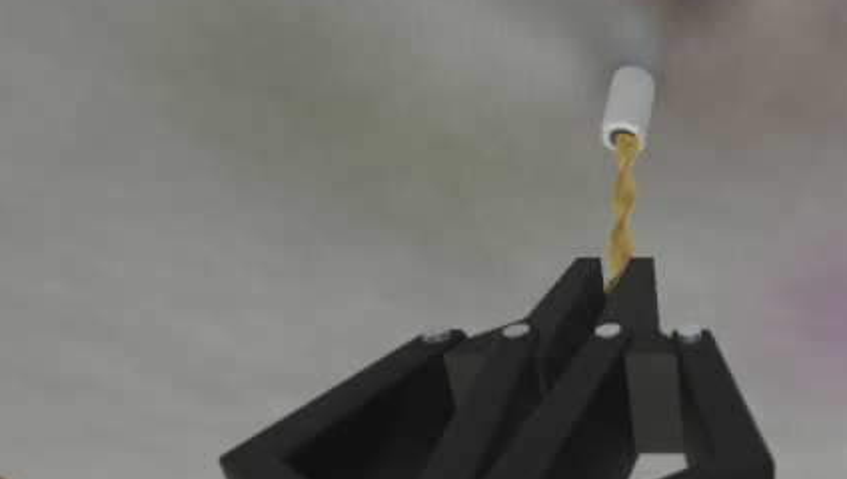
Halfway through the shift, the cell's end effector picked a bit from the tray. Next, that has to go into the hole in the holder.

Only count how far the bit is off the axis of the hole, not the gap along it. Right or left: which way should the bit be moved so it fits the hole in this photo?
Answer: left

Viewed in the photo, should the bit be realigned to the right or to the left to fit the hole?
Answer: Left

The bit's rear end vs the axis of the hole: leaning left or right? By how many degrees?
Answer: right, 5°

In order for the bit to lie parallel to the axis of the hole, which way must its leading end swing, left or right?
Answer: right

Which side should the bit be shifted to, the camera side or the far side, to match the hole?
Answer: The far side, 1.4 mm.

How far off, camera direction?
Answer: 1.4 mm too close to the camera.

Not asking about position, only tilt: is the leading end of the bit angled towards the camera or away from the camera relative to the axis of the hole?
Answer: towards

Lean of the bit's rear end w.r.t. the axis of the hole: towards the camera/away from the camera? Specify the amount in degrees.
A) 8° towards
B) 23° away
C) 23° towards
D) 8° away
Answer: D

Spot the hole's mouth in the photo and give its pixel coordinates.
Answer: [623, 139]

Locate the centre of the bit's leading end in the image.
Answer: [628, 138]

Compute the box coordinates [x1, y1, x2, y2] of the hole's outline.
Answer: [608, 128, 637, 149]

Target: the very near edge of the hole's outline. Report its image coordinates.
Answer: [625, 129]

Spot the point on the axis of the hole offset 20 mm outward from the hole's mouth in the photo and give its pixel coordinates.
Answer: [613, 191]

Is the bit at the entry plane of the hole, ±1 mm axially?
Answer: yes

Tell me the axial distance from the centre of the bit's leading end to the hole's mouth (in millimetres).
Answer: 0.6 mm

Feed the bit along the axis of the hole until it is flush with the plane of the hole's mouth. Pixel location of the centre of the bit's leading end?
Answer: [629, 136]

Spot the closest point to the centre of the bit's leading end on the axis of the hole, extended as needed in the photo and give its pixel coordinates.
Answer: [622, 140]

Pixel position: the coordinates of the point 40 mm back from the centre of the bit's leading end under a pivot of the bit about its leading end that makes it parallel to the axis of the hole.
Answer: [607, 250]
